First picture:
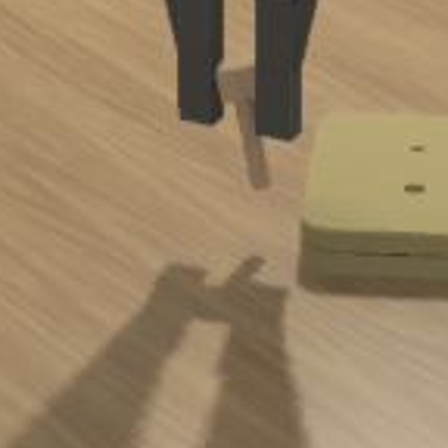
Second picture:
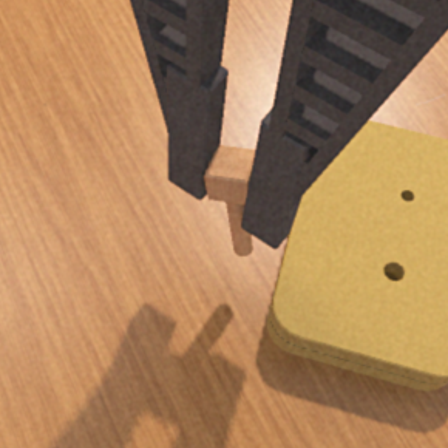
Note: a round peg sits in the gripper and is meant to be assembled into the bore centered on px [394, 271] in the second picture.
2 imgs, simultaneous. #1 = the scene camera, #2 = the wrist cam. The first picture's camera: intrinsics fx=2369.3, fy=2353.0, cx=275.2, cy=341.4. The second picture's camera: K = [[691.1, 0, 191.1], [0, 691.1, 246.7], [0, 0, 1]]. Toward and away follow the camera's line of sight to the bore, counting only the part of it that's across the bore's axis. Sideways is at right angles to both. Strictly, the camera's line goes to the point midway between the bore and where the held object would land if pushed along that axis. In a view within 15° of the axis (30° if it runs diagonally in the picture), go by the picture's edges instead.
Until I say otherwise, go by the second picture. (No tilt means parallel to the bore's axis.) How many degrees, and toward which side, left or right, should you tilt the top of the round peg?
12.2 degrees, right

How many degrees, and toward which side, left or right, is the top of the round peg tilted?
12.2 degrees, left

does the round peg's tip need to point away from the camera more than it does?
yes

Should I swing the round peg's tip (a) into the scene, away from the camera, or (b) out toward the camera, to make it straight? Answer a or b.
a

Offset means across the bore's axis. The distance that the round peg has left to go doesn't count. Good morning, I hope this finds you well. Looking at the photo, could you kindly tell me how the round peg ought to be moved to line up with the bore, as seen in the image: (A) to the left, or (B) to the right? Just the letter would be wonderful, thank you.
B

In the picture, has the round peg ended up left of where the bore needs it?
Yes
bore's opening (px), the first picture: [414, 188]
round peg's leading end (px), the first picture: [261, 186]
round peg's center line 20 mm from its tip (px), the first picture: [246, 114]
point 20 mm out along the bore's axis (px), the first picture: [417, 119]
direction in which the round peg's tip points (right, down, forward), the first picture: [0.19, 0.89, 0.41]
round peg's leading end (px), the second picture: [243, 248]
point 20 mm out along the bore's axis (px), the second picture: [418, 236]
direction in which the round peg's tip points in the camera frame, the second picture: [0.14, 0.56, 0.82]
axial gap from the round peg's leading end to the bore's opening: 2.0 mm
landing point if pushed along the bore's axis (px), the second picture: [242, 251]
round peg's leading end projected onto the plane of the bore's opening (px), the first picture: [261, 192]
